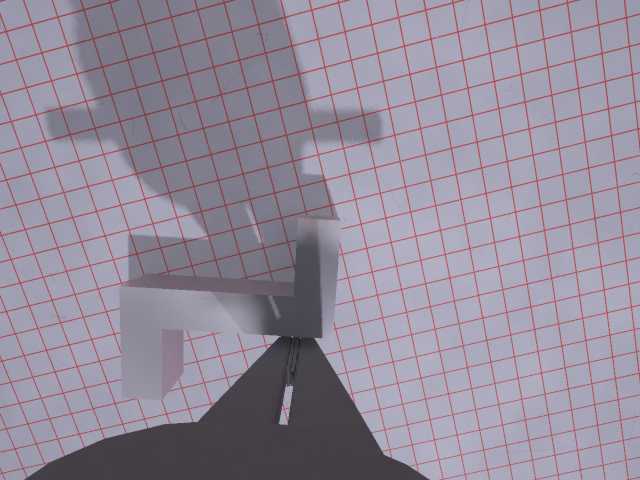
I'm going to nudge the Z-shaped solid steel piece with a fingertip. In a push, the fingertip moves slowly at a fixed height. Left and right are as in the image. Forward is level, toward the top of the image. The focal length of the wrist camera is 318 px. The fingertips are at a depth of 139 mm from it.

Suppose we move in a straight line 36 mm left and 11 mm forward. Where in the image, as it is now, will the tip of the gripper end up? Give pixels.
(214, 317)

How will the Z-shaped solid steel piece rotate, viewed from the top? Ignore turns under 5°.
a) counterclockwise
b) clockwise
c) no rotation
c

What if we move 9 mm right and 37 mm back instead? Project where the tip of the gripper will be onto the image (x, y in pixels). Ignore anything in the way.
(317, 419)
